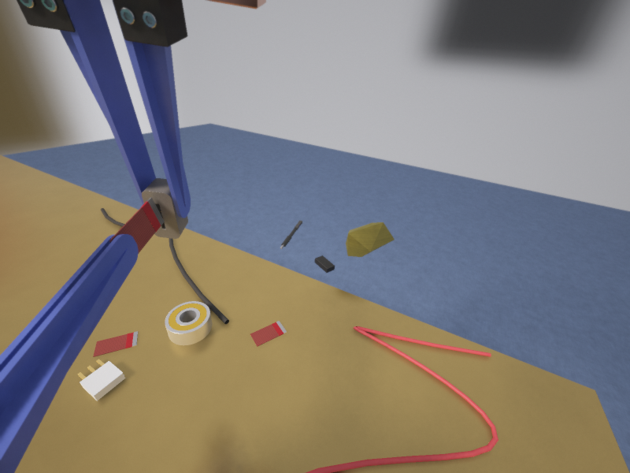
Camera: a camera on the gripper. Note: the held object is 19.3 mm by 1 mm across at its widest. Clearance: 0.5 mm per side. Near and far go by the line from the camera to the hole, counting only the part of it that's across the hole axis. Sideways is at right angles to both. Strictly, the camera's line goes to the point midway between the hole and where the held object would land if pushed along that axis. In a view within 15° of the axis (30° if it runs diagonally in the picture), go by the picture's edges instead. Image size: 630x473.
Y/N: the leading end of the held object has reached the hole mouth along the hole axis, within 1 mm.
yes
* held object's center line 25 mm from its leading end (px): (133, 237)
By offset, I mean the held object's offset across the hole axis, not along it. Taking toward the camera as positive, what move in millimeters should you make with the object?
-5 mm
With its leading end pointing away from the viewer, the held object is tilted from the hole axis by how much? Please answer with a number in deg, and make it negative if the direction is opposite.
-7.3
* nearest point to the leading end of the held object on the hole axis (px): (160, 217)
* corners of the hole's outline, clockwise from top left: (155, 203), (158, 204), (165, 229), (162, 229)
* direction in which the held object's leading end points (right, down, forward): [0.12, -0.69, 0.72]
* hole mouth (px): (160, 217)
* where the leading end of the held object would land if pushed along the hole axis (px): (158, 209)
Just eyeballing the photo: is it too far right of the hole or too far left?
It's too far left.
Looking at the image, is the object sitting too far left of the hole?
Yes
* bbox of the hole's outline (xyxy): [155, 203, 165, 229]
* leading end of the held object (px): (157, 209)
